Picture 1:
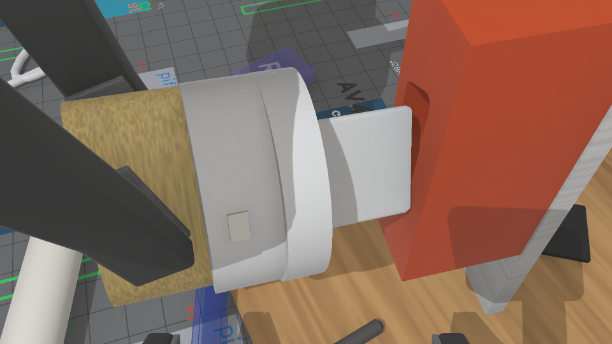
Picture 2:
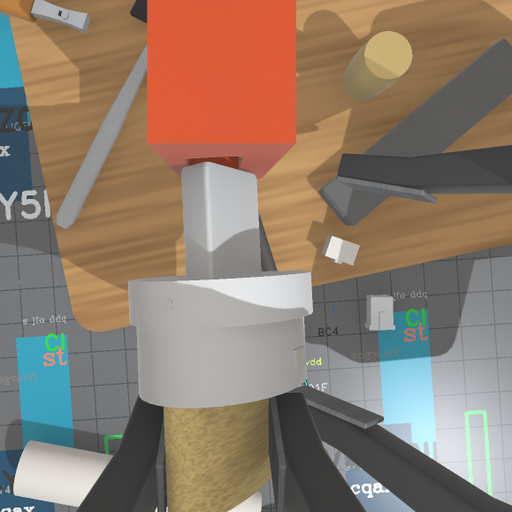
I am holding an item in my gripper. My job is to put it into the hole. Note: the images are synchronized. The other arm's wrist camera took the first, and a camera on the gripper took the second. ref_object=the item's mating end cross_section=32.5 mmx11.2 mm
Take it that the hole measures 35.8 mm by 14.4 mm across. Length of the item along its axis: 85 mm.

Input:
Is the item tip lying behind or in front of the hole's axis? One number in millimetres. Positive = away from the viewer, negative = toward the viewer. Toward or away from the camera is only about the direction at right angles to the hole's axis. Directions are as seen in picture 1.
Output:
6.5
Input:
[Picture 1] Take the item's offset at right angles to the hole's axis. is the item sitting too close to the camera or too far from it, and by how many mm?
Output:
too far from the camera, 6.5 mm
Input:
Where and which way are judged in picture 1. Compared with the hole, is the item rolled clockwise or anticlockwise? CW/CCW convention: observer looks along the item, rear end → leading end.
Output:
anticlockwise
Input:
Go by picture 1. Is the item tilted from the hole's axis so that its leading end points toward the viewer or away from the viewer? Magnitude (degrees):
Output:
4.6° away
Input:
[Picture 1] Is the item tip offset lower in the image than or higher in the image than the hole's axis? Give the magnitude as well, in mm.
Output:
6.2 mm lower
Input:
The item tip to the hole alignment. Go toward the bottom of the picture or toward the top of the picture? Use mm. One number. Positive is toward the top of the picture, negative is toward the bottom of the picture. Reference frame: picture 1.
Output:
6.2
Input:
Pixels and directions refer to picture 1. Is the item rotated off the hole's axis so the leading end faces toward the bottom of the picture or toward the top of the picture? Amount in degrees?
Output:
0.3° down
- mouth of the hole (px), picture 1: (410, 130)
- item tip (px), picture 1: (402, 154)
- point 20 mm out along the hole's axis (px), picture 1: (339, 143)
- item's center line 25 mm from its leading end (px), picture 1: (319, 169)
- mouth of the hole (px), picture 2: (213, 163)
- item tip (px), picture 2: (217, 170)
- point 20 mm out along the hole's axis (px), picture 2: (213, 238)
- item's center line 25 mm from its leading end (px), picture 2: (221, 259)
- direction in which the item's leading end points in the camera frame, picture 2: [-0.05, -1.00, 0.06]
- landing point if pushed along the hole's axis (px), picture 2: (217, 166)
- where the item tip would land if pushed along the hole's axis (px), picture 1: (406, 153)
